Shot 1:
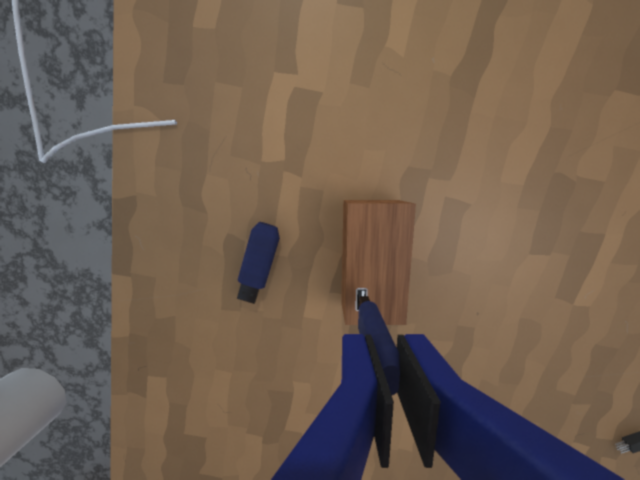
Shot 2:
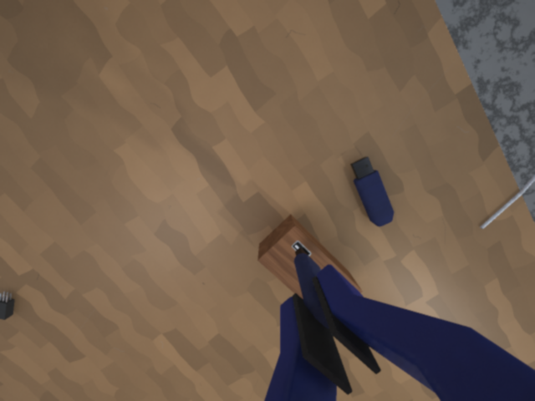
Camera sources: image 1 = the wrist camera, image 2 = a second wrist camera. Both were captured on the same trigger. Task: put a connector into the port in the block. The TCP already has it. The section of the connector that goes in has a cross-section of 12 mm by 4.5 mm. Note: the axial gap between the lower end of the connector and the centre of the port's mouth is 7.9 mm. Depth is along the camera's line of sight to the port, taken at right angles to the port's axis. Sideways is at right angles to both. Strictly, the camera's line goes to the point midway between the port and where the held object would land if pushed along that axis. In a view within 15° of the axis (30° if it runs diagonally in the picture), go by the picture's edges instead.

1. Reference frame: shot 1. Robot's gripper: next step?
It's lined up and straight, so guide it straight in.

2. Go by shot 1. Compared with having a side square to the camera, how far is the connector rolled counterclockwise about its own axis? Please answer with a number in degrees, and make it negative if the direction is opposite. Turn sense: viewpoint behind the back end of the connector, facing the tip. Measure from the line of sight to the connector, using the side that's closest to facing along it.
-19.9
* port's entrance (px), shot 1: [361, 299]
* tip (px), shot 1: [363, 306]
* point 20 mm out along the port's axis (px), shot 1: [368, 318]
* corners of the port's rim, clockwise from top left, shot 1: [357, 289], [366, 289], [365, 309], [356, 309]
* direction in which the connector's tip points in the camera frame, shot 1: [0.00, -0.22, 0.98]
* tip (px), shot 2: [303, 255]
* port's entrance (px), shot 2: [301, 249]
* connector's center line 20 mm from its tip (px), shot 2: [309, 272]
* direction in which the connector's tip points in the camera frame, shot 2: [0.00, -0.22, 0.98]
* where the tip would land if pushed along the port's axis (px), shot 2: [301, 249]
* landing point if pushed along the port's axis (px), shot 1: [361, 299]
